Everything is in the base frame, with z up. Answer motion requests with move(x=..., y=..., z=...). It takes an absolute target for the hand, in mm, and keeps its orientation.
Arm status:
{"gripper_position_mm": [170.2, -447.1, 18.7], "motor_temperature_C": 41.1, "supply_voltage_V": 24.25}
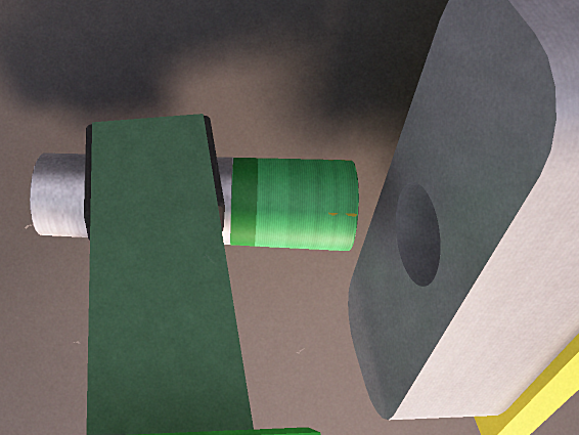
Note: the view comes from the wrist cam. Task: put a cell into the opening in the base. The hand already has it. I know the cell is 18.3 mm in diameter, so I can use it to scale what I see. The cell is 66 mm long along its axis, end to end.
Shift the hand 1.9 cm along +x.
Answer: move(x=189.2, y=-447.1, z=18.7)
